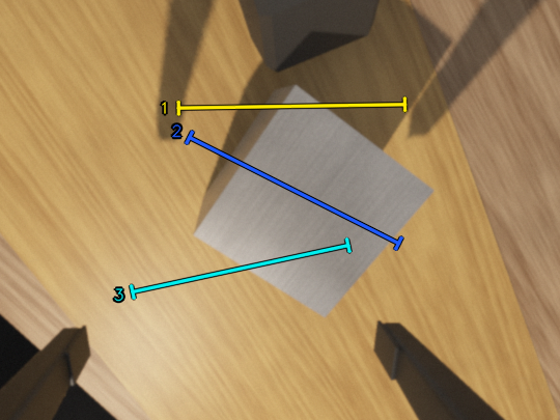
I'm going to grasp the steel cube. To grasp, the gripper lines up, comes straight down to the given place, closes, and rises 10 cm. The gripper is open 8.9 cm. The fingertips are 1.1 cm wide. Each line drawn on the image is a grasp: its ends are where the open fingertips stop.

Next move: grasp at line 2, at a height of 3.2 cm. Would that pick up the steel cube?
Yes.
